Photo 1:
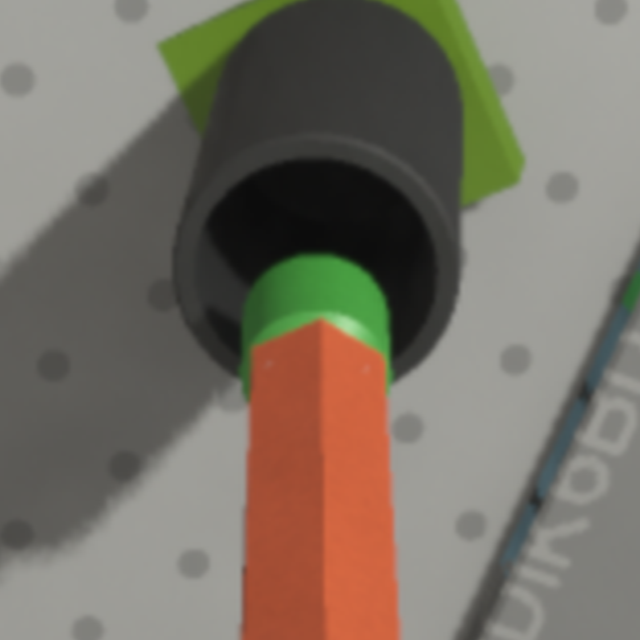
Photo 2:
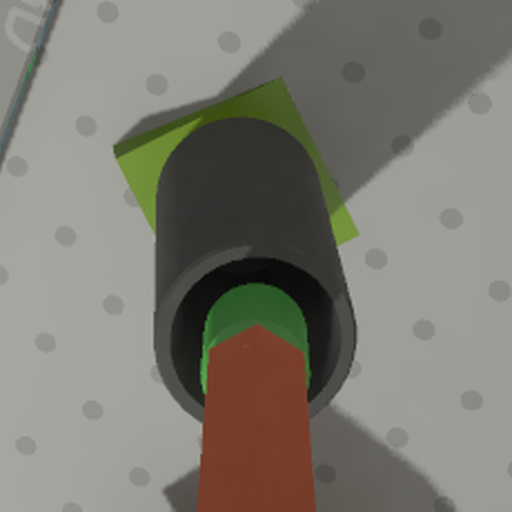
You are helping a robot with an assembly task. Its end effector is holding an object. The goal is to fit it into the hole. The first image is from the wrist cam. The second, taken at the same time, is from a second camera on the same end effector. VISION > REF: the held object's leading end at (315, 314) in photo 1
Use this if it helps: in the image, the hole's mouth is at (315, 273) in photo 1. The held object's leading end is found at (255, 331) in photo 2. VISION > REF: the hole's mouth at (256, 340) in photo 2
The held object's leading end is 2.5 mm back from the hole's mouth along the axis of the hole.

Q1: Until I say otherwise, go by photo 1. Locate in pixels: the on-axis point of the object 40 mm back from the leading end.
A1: (317, 605)

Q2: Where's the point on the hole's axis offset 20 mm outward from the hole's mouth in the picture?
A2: (300, 379)

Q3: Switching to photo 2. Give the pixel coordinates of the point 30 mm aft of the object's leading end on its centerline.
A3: (255, 478)

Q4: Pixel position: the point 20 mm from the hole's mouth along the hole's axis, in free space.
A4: (268, 446)

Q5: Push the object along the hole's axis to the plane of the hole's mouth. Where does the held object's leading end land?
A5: (254, 319)

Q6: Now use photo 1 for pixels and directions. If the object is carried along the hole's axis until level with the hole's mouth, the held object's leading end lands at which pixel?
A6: (317, 301)

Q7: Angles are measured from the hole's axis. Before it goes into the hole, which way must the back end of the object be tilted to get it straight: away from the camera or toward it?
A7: The back end must be tilted 4.1° toward the camera.

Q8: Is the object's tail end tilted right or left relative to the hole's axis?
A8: Right

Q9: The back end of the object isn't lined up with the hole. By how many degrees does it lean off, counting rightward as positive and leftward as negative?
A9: +3.9°

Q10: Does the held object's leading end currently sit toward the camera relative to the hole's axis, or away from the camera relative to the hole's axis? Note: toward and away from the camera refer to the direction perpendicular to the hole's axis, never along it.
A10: Away

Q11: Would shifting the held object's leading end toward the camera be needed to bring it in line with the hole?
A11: Yes

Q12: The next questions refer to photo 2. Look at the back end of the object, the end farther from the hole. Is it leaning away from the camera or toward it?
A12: Toward it

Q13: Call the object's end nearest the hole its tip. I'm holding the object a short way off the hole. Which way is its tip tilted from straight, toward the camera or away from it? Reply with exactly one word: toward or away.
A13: away
